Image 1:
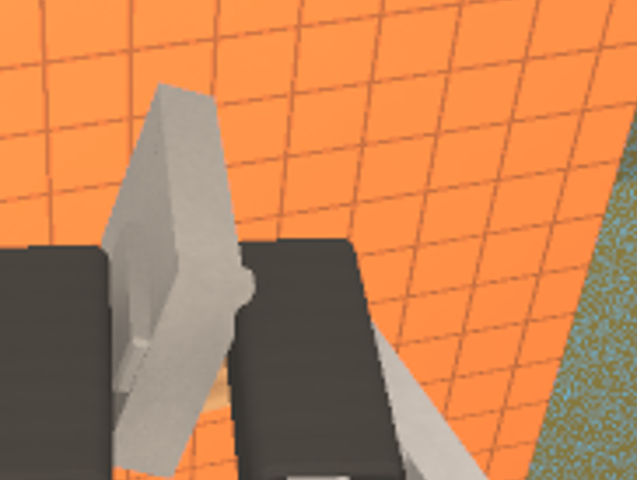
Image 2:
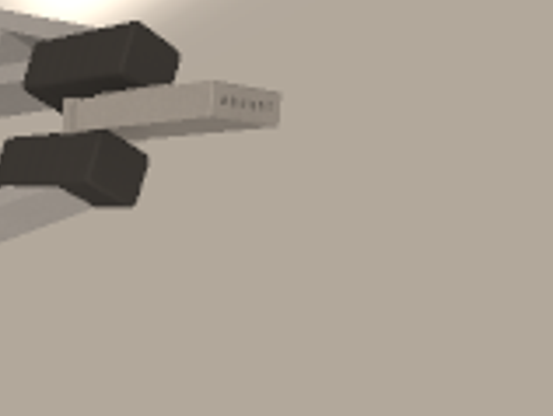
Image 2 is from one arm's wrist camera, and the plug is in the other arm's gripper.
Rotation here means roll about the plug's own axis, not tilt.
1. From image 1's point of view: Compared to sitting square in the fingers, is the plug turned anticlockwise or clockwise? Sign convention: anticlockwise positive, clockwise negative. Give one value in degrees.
-19
